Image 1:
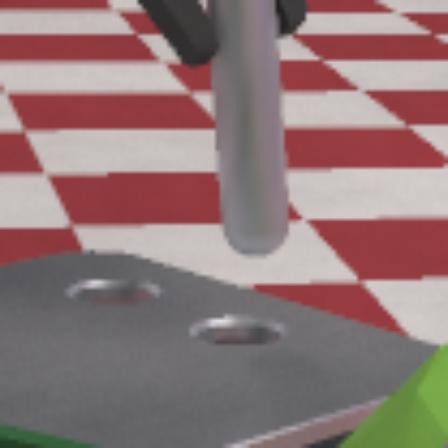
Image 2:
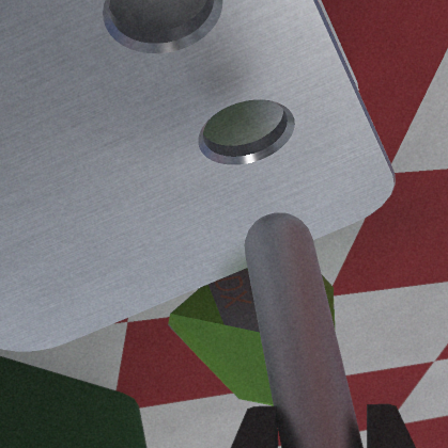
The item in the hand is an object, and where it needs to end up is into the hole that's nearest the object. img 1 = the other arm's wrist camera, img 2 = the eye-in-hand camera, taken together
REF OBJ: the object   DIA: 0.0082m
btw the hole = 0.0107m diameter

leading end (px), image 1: (257,255)
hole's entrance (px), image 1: (239,330)
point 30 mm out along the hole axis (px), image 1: (244,95)
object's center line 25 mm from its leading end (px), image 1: (244,55)
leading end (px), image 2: (273,219)
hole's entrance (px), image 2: (247,133)
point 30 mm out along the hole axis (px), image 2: (314,347)
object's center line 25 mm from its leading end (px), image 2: (314,410)
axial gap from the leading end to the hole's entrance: 10.7 mm
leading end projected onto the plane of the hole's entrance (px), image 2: (252,151)
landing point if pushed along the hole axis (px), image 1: (255,338)

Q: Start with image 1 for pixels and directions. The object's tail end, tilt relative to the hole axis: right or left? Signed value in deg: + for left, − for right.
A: 5

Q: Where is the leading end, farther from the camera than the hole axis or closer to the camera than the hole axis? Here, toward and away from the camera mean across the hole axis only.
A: closer

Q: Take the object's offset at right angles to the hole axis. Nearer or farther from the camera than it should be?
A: nearer
